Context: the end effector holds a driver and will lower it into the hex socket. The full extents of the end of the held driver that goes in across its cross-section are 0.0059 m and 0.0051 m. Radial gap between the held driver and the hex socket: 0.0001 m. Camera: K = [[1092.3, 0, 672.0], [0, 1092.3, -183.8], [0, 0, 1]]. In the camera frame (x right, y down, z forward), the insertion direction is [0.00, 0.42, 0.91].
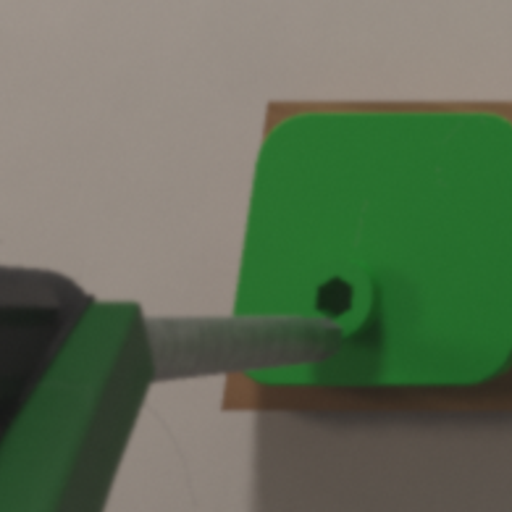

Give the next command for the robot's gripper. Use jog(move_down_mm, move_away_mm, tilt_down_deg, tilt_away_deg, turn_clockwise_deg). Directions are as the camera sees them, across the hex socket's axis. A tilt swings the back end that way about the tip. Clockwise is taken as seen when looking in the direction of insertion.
jog(-5.5, 0.3, 0, 0, 0)
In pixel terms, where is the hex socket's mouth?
(334, 298)
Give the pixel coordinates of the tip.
(325, 339)
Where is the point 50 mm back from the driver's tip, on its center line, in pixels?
(189, 347)
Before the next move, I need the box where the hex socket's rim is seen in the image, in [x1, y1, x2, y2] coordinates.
[315, 277, 352, 319]
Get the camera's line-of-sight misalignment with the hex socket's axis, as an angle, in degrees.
16 deg
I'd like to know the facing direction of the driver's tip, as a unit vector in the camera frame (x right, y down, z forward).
[0.00, 0.42, 0.91]
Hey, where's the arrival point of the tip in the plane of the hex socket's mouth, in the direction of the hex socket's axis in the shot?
(331, 338)
